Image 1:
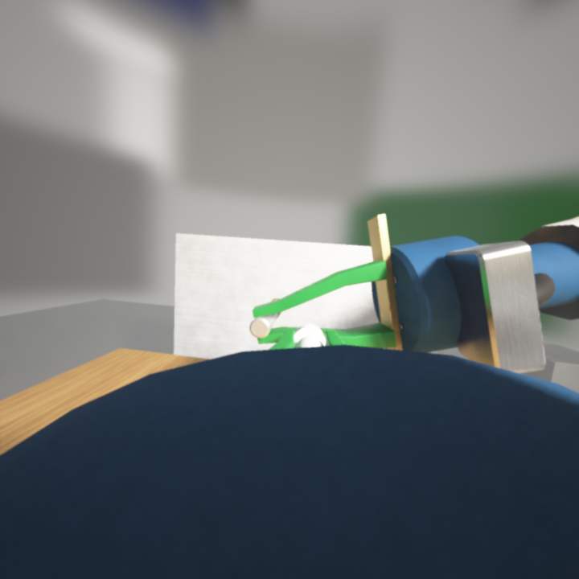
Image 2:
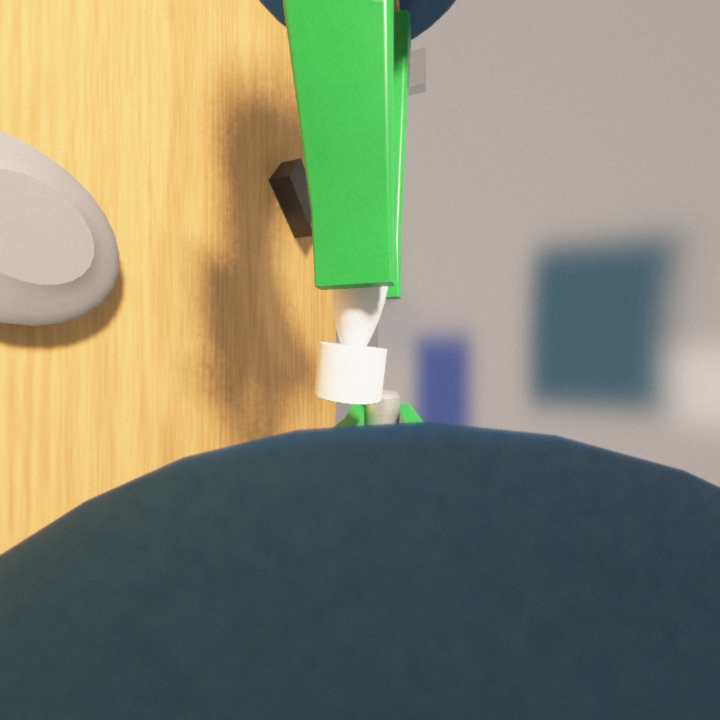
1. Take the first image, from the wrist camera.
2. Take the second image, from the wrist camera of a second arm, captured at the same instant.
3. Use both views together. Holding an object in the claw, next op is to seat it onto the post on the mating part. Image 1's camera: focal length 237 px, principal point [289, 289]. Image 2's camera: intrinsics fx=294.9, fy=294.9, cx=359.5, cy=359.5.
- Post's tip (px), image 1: [259, 328]
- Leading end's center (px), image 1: [308, 339]
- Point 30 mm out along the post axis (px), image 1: [249, 341]
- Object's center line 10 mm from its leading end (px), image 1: [308, 342]
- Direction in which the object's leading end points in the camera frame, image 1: [0.06, 0.00, 1.00]
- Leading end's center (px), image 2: [348, 396]
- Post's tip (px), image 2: [382, 392]
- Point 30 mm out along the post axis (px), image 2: [384, 318]
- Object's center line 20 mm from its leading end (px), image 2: [354, 330]
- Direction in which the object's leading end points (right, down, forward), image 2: [-0.11, 0.99, 0.08]
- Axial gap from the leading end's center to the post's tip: 3.5 mm
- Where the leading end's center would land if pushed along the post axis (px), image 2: [347, 407]
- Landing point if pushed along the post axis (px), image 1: [308, 337]

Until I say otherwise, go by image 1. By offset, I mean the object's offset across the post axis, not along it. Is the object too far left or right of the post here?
right

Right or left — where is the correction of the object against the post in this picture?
Left

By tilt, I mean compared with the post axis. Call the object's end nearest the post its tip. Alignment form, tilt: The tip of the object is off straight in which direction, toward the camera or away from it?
The tip is off straight by 5° away from the camera.

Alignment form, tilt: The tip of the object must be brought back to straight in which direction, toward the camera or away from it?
The tip must be brought back 5° toward the camera.
